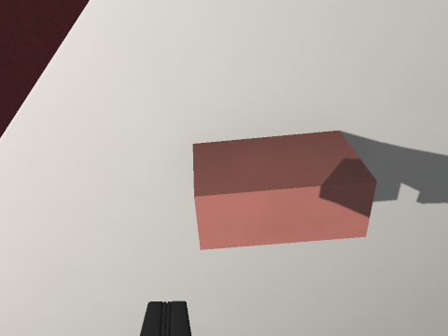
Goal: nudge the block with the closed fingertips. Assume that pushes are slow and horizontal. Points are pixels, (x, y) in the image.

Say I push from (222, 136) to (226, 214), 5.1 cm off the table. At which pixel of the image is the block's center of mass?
(273, 187)

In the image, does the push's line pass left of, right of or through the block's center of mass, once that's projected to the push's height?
Left of it

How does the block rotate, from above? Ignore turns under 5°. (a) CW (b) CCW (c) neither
b
